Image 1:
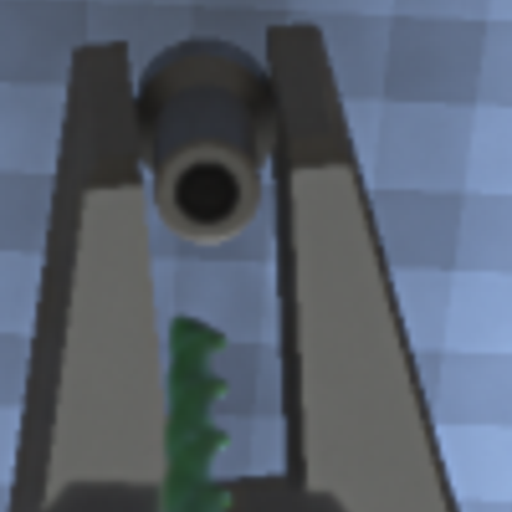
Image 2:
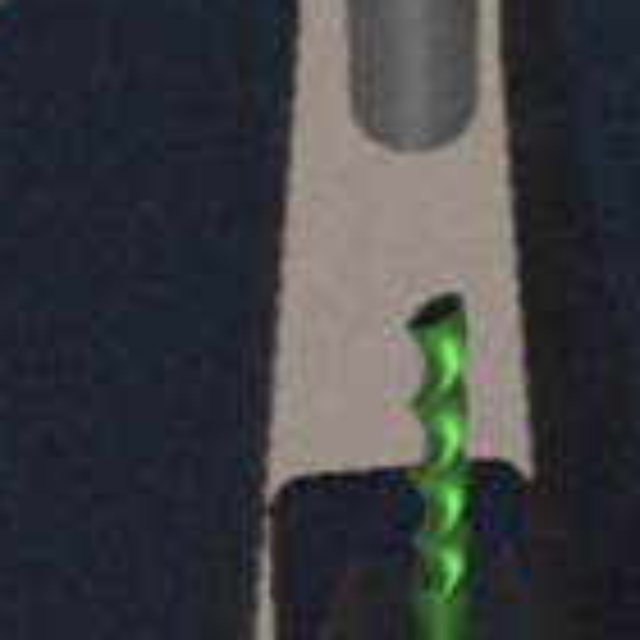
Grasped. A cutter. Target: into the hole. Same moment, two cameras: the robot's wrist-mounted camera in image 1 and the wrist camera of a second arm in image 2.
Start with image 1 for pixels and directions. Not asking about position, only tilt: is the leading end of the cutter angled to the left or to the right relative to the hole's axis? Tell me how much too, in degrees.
0 deg

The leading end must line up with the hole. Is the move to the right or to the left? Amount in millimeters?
right, 1 mm

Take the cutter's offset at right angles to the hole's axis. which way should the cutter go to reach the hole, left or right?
right

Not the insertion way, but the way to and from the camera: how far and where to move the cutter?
5 mm closer to the camera

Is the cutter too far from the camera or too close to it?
Too far from the camera, by 5 mm.
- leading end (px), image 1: (197, 333)
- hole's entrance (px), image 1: (207, 193)
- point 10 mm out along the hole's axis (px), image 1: (208, 240)
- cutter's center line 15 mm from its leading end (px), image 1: (196, 422)
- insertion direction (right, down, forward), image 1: [-0.03, -0.32, 0.95]
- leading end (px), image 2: (435, 311)
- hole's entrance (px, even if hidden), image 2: (414, 103)
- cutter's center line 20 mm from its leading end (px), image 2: (439, 492)
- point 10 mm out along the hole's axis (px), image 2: (415, 216)
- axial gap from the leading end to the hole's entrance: 11 mm
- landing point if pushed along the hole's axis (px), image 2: (435, 192)
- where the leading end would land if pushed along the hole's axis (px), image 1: (196, 277)

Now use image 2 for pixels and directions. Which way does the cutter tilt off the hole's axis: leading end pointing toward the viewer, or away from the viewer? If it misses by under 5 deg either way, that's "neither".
neither

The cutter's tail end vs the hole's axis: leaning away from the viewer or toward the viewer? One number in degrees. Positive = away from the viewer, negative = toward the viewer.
1
